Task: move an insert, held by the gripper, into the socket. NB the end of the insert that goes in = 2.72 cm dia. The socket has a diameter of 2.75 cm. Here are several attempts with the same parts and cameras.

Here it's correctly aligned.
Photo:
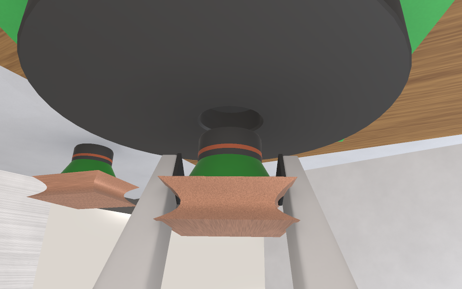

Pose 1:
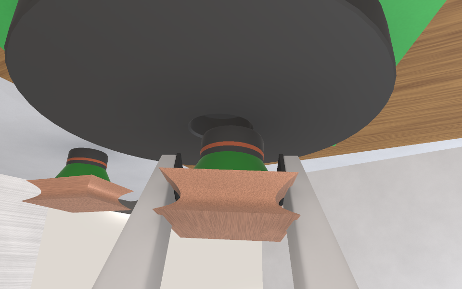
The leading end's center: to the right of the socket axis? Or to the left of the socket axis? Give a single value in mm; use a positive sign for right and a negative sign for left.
5
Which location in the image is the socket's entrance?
[220, 128]
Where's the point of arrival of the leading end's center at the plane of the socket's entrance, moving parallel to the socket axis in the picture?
[232, 127]
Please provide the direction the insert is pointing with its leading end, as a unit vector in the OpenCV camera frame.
[0.05, -0.90, 0.43]

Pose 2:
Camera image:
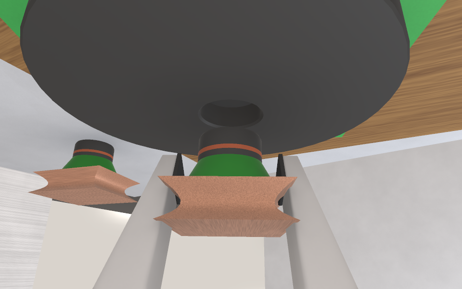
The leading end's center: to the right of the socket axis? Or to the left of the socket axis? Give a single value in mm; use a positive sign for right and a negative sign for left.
0
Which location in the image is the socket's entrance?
[230, 115]
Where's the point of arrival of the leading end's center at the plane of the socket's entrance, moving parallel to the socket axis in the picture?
[230, 115]
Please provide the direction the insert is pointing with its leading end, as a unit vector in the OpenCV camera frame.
[0.01, -0.93, 0.37]

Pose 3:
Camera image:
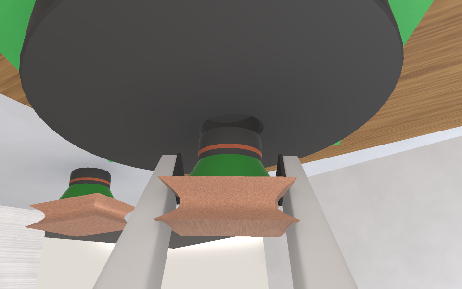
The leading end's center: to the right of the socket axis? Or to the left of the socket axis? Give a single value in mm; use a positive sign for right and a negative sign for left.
-1
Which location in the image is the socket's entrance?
[231, 130]
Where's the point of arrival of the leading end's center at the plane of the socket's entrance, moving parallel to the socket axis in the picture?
[229, 127]
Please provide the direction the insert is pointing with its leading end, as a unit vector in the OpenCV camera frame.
[0.01, -0.93, 0.37]

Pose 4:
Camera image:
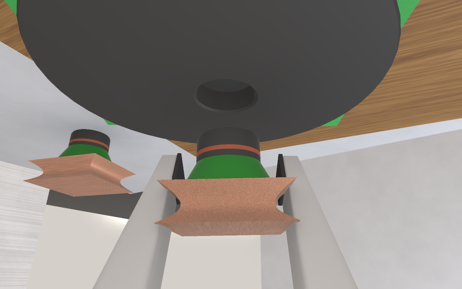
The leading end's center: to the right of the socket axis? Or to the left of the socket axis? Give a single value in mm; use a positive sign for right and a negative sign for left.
1
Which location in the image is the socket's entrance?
[225, 97]
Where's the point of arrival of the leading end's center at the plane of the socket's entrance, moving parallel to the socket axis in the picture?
[228, 99]
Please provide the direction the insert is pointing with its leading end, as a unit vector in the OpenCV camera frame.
[-0.02, -0.94, 0.35]

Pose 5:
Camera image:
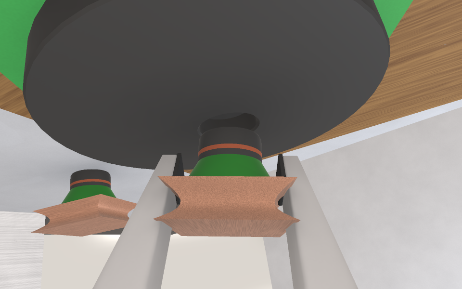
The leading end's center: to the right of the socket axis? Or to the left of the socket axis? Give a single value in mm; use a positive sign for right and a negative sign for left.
0
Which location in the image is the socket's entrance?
[228, 127]
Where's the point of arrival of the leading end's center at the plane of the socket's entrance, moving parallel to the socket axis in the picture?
[227, 121]
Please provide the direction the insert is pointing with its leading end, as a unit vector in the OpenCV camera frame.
[0.01, -0.93, 0.37]

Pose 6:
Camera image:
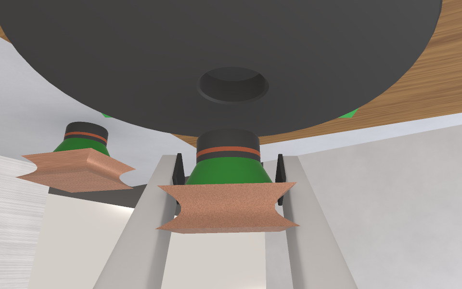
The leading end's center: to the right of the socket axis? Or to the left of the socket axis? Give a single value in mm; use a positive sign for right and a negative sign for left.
-2
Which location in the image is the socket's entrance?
[232, 87]
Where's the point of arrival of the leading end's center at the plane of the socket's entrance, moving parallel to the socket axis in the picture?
[228, 105]
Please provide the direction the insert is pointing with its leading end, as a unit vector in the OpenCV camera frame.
[-0.02, -0.96, 0.30]
